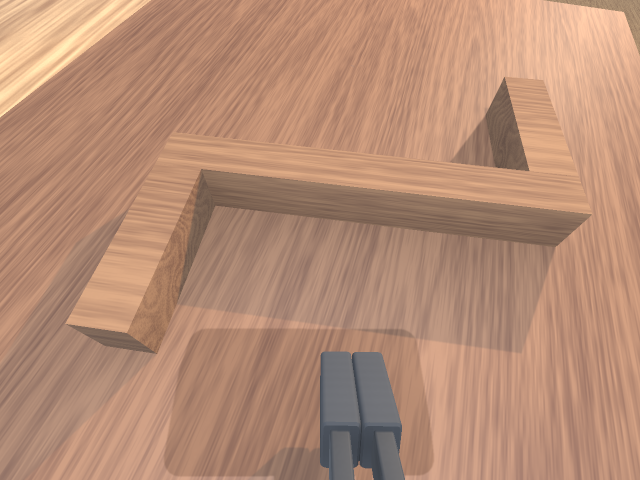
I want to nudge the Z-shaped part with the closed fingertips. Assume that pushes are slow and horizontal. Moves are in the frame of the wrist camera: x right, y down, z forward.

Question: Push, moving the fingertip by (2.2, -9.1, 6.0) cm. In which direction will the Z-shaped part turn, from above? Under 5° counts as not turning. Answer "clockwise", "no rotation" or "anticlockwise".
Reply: anticlockwise
